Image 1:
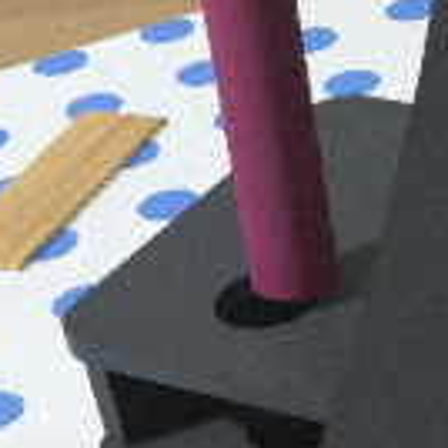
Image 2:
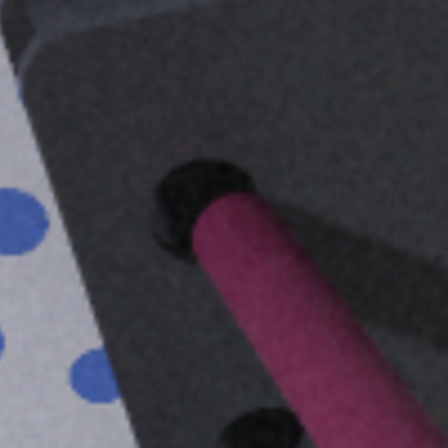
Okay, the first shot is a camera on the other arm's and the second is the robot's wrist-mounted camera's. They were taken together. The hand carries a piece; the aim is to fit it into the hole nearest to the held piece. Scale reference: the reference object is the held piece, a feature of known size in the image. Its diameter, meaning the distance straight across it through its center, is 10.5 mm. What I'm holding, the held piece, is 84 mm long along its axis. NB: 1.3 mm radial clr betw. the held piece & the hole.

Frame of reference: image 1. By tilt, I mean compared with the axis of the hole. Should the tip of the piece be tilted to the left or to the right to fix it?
The tip should be tilted to the right.
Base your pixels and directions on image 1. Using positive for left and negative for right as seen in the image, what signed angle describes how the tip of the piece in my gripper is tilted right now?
3°
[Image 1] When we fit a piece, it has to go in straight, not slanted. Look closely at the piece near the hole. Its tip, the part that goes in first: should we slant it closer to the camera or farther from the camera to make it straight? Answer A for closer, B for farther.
B
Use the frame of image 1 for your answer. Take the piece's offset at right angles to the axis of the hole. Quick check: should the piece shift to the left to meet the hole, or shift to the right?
It should shift to the left.
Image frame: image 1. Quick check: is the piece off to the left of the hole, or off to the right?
It's off to the right.
